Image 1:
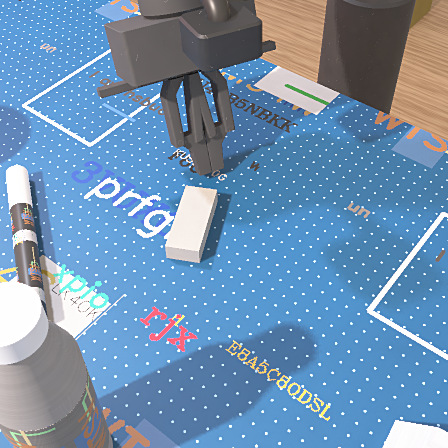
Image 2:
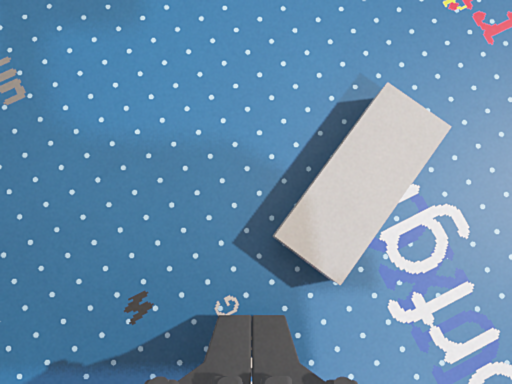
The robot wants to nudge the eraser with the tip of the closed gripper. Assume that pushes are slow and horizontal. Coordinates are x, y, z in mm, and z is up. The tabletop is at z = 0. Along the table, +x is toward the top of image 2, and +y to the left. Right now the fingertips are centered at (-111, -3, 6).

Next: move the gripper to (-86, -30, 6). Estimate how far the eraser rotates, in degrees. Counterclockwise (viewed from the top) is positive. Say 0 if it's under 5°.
16

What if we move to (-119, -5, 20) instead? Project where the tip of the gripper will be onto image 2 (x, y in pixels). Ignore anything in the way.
(261, 375)

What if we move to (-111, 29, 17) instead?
(134, 340)
